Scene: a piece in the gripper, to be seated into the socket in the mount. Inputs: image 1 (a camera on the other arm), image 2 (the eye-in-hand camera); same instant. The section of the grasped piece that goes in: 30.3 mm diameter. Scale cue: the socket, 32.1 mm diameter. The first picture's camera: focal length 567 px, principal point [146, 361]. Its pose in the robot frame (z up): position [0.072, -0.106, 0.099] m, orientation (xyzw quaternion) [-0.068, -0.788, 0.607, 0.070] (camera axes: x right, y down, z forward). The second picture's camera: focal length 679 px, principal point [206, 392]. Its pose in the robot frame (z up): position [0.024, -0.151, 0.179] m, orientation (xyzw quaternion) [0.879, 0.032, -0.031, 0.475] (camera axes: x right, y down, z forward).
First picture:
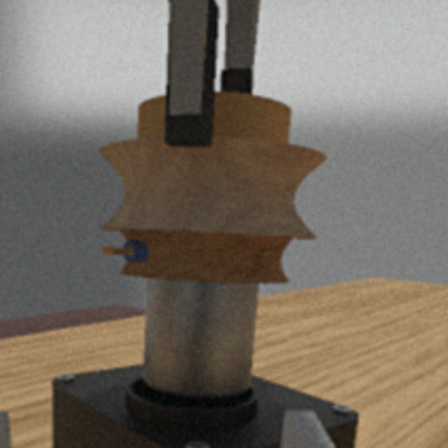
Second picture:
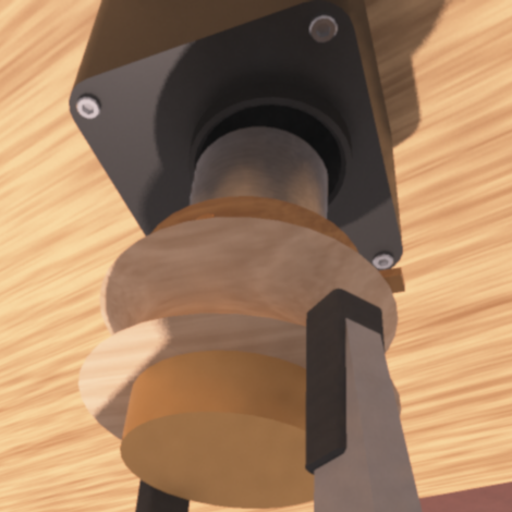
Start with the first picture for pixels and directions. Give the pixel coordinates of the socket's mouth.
[191, 388]

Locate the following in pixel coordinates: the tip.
[196, 383]

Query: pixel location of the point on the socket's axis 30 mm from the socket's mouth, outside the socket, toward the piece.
[197, 280]

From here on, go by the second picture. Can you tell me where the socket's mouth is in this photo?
[269, 171]

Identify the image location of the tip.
[260, 180]

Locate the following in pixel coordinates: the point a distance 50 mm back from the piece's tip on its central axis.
[241, 363]

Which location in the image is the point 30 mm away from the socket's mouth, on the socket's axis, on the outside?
[264, 268]

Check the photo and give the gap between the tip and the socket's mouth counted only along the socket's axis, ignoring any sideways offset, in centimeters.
0.09 cm

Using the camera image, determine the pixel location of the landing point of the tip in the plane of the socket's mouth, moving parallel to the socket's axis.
[261, 177]

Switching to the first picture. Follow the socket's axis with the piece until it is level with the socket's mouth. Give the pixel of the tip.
[195, 386]

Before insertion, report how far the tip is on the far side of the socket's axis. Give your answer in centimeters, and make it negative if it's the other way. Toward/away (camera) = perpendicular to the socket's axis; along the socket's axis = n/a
0.23

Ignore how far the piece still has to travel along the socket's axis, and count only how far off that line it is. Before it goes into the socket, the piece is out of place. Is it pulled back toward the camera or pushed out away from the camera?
Pushed out

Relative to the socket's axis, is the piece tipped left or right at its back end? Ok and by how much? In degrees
right, 1°

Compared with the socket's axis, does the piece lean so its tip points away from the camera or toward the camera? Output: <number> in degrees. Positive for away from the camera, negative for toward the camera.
-3

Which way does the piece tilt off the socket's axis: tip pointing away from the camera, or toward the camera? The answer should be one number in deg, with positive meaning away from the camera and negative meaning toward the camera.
-3
